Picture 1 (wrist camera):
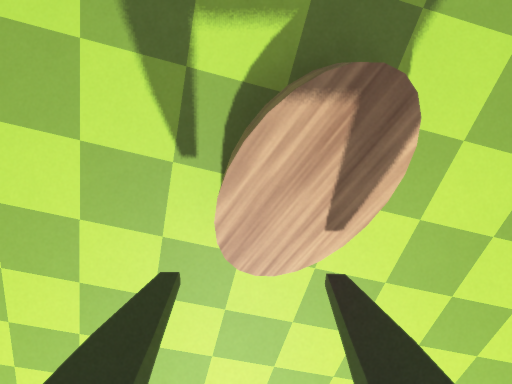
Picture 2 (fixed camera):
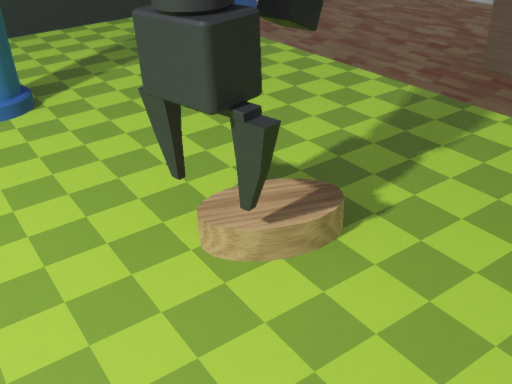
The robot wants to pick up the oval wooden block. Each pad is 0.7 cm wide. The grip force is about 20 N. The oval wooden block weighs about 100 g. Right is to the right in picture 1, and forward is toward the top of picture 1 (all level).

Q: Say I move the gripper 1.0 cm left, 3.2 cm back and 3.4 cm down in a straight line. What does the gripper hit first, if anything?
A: Nothing
